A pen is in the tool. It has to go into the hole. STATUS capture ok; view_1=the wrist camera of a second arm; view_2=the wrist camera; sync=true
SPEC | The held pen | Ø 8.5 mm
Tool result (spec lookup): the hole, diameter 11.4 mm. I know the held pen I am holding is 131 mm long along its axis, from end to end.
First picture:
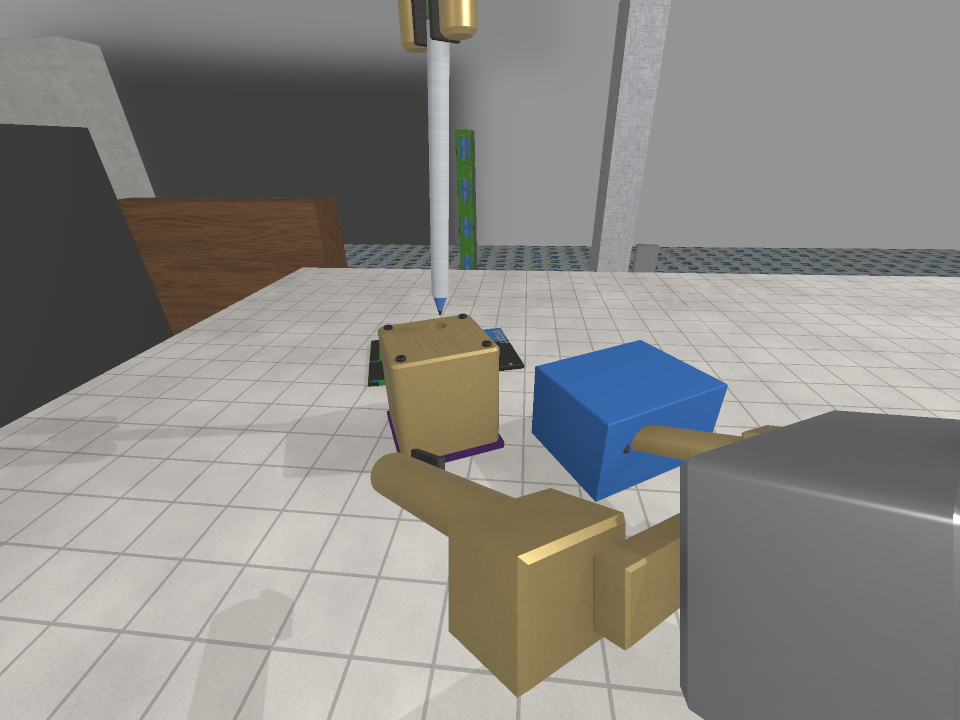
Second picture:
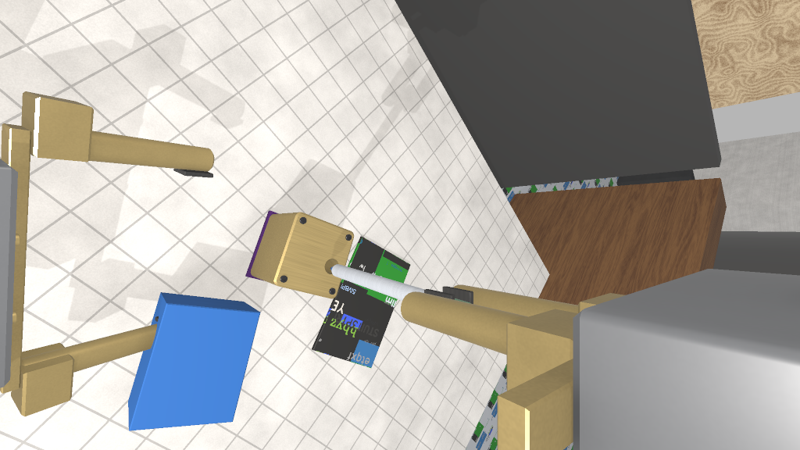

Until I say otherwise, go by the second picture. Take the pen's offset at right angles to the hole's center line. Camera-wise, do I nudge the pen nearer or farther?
farther
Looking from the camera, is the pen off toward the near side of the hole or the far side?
Near side
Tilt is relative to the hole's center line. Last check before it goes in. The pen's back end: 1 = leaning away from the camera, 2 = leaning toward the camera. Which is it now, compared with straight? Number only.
2
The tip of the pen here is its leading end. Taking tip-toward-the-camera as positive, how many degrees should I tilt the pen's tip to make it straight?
2 degrees
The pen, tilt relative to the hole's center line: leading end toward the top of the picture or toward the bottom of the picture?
Up
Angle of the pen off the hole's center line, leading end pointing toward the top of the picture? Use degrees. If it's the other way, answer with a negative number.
+3
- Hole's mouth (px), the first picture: [435, 325]
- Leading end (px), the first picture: [440, 315]
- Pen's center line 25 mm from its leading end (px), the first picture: [439, 267]
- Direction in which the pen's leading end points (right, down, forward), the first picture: [-0.04, 0.88, 0.48]
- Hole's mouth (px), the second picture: [331, 266]
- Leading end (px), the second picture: [330, 268]
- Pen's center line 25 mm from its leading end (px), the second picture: [347, 273]
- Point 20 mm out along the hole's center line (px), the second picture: [345, 269]
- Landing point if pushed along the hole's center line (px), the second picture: [326, 267]
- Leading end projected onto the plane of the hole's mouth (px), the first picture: [441, 328]
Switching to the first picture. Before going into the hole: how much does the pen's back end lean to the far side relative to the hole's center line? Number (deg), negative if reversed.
-1
